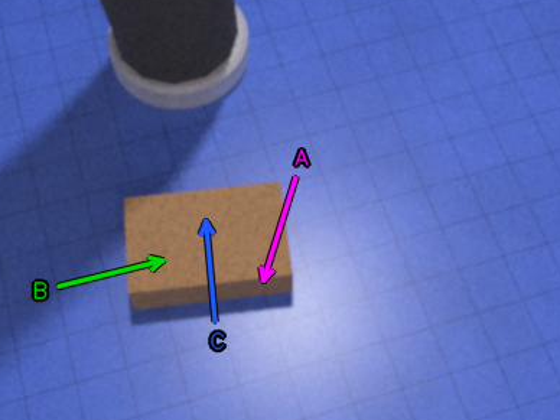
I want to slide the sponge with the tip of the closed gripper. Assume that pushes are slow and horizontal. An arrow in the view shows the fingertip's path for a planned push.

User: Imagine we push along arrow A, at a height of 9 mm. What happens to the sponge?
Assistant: It slides, and turns clockwise by about 40° (seen from above).
